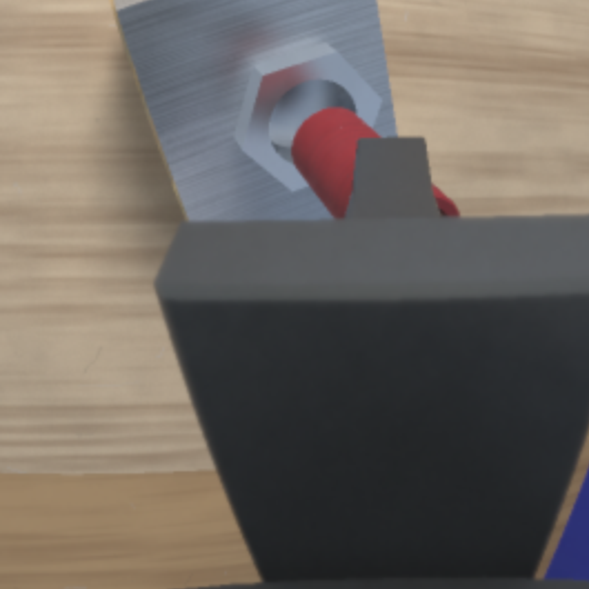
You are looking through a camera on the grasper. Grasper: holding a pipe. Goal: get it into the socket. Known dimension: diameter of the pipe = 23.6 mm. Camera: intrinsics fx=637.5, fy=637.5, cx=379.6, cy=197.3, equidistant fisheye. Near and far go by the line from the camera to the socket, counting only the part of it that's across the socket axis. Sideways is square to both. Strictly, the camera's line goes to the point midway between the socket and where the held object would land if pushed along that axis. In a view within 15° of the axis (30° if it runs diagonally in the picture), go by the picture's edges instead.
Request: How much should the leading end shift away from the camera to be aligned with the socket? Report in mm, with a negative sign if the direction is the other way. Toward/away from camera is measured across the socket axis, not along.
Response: -1.2
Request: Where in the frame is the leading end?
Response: (329, 145)
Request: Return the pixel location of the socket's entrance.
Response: (313, 123)
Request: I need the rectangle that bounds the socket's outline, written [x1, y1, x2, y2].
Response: [269, 79, 356, 166]
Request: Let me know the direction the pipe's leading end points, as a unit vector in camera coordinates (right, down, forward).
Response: [-0.43, -0.46, 0.77]
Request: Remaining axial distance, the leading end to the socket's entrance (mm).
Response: 13.4 mm
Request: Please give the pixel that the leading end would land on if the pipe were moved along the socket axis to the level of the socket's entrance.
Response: (314, 128)
